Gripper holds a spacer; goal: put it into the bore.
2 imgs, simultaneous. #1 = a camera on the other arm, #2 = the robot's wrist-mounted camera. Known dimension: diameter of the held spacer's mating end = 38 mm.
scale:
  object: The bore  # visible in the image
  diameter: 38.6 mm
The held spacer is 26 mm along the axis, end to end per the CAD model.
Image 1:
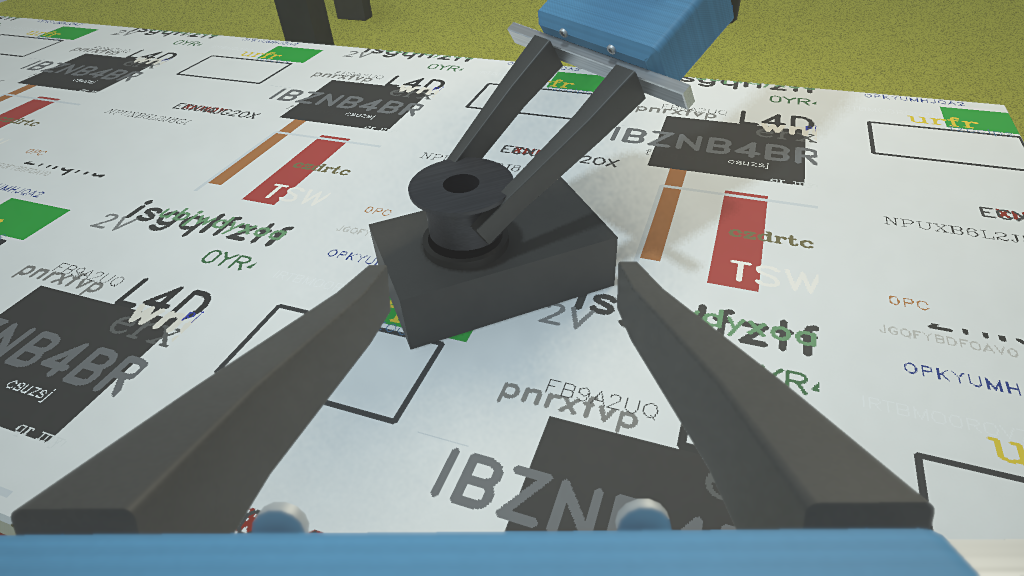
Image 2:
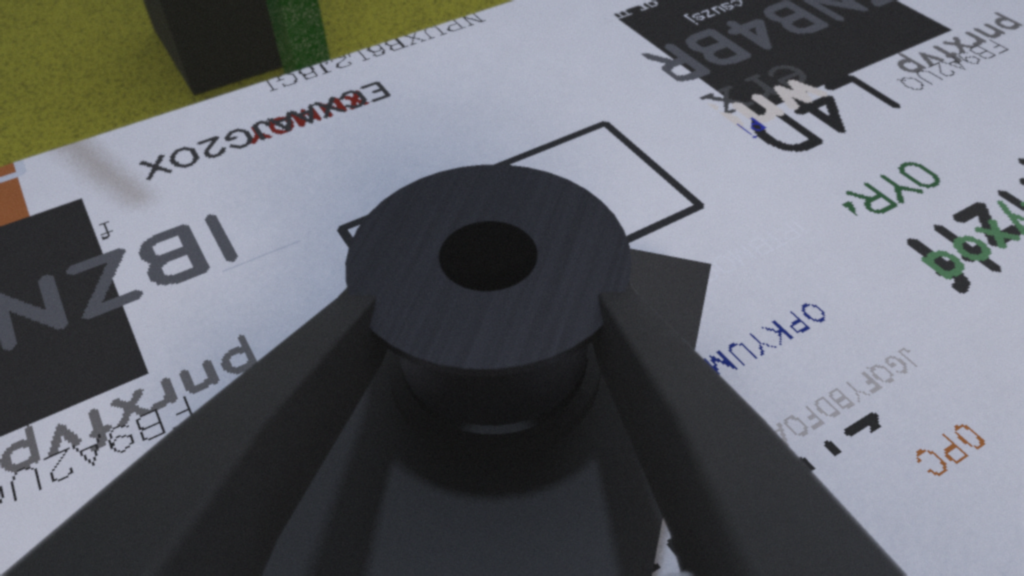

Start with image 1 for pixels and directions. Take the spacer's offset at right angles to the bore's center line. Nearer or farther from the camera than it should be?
farther

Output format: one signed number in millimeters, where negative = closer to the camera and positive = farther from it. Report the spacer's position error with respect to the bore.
0.6

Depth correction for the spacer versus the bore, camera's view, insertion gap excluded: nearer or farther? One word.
nearer

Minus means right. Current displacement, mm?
-1.0 mm

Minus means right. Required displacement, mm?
1.0 mm
